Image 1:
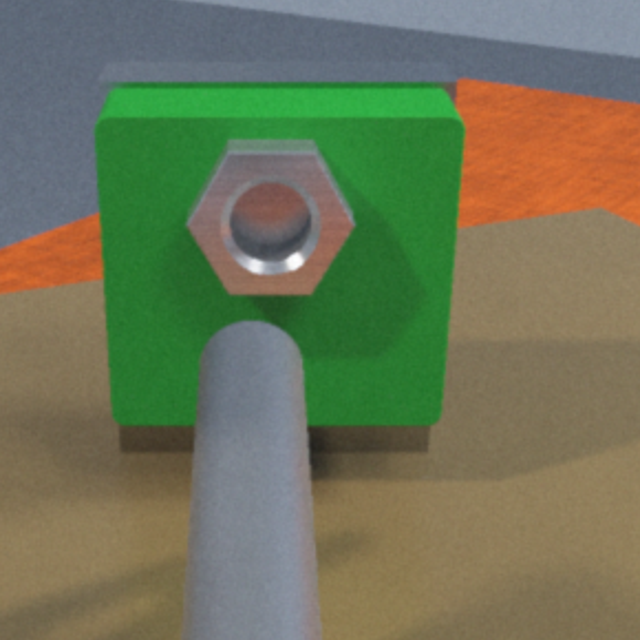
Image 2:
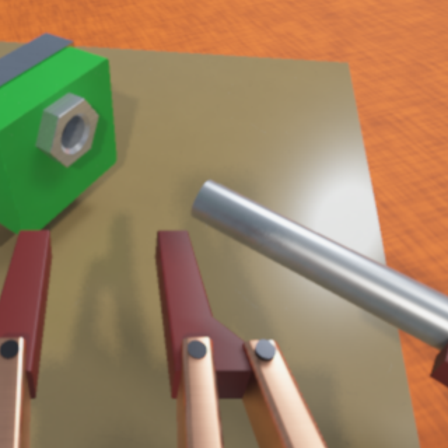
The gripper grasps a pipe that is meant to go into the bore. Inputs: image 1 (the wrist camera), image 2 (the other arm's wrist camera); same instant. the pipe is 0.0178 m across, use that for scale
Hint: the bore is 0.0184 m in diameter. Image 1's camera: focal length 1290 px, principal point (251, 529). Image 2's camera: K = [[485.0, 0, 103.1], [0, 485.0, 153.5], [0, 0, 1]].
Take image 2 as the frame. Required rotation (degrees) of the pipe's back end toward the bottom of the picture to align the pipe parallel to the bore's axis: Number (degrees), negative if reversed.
-2.7

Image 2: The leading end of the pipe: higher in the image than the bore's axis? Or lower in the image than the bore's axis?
lower

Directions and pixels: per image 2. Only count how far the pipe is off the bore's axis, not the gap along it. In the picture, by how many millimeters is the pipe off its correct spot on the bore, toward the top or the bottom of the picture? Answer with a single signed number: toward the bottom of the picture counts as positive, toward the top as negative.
+3.4 mm

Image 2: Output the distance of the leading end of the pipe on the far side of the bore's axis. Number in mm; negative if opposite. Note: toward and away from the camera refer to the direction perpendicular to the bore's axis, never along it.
-2.8

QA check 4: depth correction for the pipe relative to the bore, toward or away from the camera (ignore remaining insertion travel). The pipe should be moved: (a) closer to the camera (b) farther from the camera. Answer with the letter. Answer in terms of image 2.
b

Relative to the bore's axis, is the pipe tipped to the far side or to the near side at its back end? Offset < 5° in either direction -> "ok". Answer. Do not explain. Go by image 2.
ok
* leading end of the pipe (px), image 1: (251, 368)
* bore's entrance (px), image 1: (270, 226)
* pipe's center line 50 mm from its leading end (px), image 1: (251, 537)
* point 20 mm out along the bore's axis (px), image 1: (271, 256)
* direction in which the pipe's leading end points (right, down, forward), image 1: [0.00, -0.58, 0.82]
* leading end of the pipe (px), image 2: (202, 198)
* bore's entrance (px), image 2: (75, 133)
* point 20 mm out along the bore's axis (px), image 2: (105, 147)
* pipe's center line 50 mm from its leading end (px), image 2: (317, 258)
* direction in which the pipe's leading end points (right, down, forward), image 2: [-0.78, -0.41, 0.48]
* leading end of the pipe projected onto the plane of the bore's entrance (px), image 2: (70, 138)
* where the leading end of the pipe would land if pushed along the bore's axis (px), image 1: (251, 227)

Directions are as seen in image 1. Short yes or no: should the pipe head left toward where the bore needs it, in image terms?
No

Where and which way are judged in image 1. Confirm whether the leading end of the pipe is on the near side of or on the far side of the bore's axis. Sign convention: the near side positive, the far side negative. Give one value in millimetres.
-0.1
